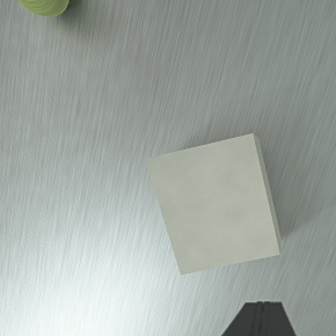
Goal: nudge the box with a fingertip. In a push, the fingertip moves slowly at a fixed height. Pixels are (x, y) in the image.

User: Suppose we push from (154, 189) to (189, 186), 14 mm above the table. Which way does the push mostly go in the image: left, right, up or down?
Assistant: right

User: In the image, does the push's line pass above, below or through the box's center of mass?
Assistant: Above it

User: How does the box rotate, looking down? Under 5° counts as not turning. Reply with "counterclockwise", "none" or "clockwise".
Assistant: clockwise
